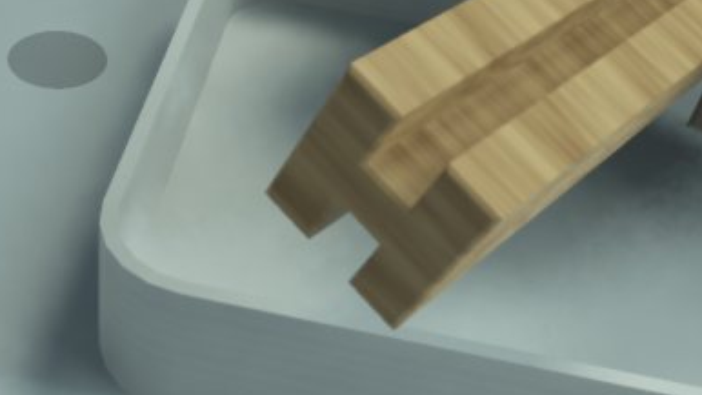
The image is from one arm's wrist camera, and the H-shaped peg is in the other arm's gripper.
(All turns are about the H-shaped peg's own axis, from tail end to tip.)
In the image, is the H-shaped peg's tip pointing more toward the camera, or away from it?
Toward

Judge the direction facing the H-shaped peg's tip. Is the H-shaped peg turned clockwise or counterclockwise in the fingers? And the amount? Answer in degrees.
Clockwise, 18.8 deg

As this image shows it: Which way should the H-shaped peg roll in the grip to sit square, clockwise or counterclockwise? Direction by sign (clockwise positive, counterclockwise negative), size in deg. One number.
-18.8

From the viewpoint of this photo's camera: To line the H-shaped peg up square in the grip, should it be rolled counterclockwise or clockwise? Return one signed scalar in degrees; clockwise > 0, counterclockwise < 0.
-18.8
